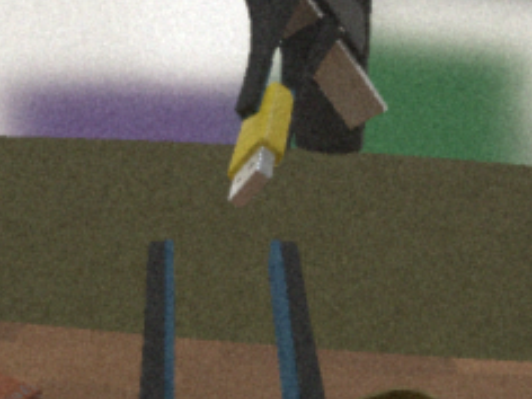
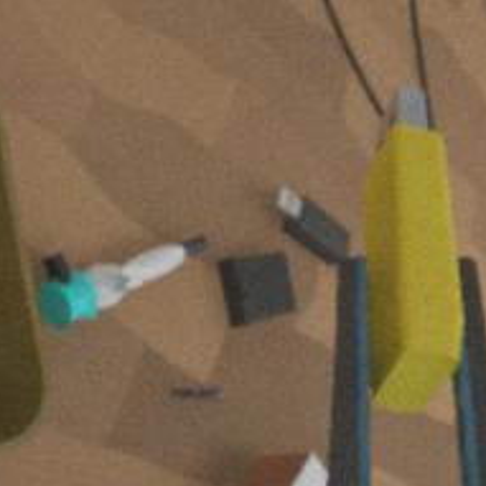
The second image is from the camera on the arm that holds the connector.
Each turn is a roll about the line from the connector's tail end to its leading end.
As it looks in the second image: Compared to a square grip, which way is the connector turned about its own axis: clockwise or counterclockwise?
clockwise
